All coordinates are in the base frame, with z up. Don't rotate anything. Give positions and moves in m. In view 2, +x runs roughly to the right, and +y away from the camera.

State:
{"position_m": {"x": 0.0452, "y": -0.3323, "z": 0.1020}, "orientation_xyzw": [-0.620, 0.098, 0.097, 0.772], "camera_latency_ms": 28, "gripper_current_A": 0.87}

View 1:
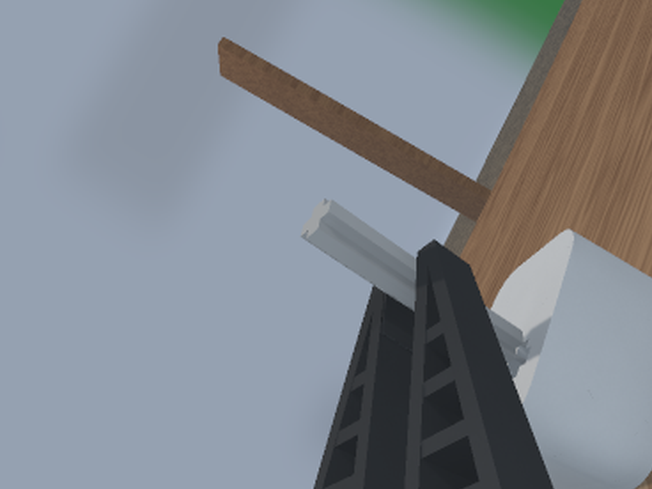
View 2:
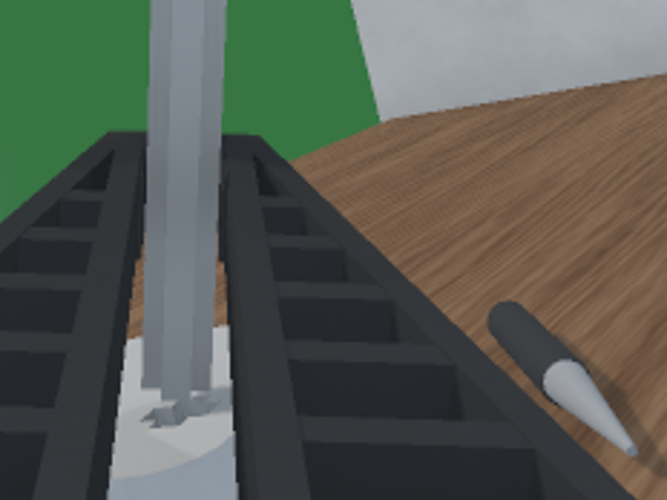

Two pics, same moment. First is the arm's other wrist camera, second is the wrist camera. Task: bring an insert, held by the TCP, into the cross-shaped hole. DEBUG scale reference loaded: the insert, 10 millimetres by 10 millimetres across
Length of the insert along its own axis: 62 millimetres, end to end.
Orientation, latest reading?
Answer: [-0.620, 0.098, 0.097, 0.772]
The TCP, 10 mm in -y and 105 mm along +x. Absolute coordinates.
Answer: {"x": 0.1502, "y": -0.3423, "z": 0.1020}
